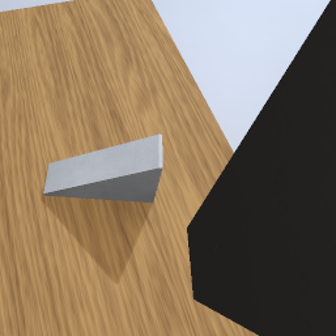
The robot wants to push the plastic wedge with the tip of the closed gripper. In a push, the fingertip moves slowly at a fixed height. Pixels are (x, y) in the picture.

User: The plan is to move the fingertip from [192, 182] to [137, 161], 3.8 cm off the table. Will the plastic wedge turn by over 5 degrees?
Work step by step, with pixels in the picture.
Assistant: In the picture, it goes mostly left.
The center of mass is at [116, 173]. Projected to the push's height, it's at [117, 154].
The push's line passes through the center of mass.
Pushing left, through the center of mass, slides it with almost no turn.
Answer: No.
